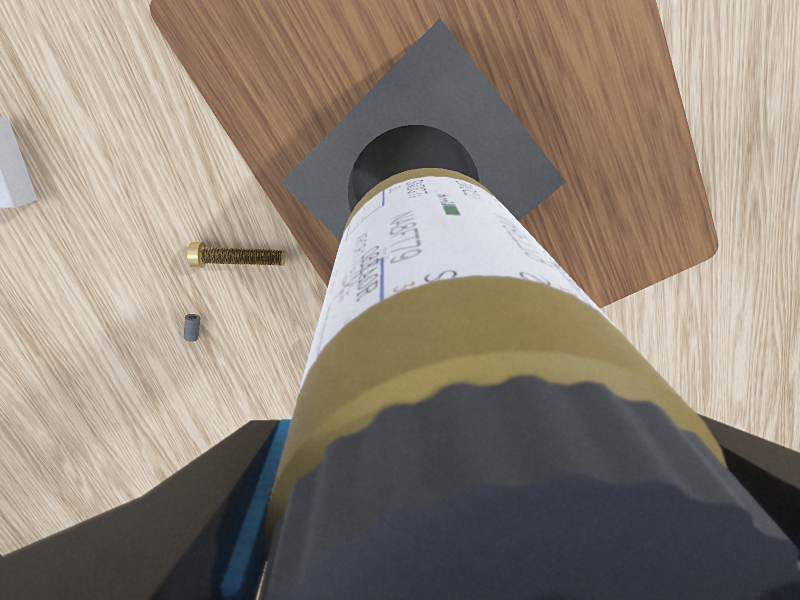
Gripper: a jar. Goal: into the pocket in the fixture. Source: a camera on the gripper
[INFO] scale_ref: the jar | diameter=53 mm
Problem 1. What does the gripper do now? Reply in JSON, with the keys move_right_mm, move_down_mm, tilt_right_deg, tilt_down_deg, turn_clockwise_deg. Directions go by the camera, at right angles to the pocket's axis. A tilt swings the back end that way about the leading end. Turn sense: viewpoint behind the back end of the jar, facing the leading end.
{"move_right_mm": 0.0, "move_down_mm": -1.3, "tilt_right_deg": 0, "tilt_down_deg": 0, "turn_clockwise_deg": 0}
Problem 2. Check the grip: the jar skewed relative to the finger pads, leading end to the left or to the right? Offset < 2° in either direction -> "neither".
neither
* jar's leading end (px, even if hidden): (426, 253)
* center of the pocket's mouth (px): (414, 194)
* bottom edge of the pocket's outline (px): (413, 257)
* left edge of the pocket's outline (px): (347, 195)
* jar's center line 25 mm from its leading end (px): (434, 285)
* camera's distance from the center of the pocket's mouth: 22.6 cm
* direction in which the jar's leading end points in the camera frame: [-0.03, -0.42, 0.91]
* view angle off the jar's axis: 20°
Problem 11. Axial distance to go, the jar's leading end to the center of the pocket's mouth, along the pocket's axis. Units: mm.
Can't tell exactly from nearly end-on: probably 71 to 94 mm. A look from the side would settle it.
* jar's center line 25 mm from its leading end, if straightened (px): (434, 285)
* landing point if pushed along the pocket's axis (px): (414, 197)
